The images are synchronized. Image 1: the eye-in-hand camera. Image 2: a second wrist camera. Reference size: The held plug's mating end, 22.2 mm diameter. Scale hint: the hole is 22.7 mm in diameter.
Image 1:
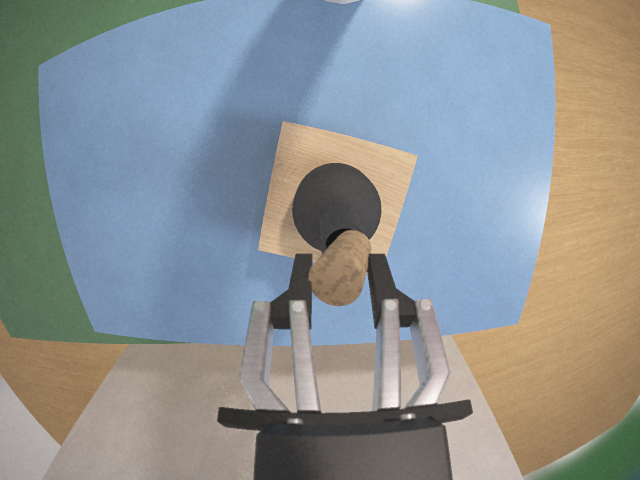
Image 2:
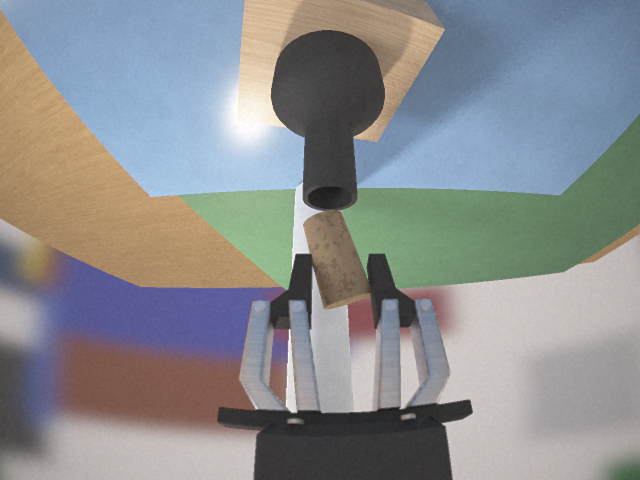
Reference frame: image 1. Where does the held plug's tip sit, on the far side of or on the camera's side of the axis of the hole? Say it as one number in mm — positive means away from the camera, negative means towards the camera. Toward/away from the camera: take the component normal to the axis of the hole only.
-2.6
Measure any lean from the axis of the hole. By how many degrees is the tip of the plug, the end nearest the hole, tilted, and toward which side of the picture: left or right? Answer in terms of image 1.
15° to the right
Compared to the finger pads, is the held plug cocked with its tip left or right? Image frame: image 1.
right
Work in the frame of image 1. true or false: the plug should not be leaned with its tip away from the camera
true
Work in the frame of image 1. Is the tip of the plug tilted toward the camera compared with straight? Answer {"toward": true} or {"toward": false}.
{"toward": false}
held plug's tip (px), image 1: (353, 248)
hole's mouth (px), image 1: (344, 246)
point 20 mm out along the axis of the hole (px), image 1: (347, 261)
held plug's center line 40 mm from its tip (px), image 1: (336, 280)
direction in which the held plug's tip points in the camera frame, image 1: [0.28, -0.31, 0.91]
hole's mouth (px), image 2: (330, 198)
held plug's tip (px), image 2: (322, 220)
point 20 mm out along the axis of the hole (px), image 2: (330, 235)
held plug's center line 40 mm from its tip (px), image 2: (347, 297)
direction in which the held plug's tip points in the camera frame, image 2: [-0.28, -0.90, 0.33]
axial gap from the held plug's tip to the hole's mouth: 10.6 mm
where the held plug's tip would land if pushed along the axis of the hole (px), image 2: (322, 201)
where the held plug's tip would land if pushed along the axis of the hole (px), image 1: (351, 241)
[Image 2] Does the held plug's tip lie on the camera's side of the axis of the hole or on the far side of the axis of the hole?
far side
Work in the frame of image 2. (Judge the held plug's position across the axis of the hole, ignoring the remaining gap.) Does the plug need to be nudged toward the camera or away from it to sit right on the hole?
Toward it
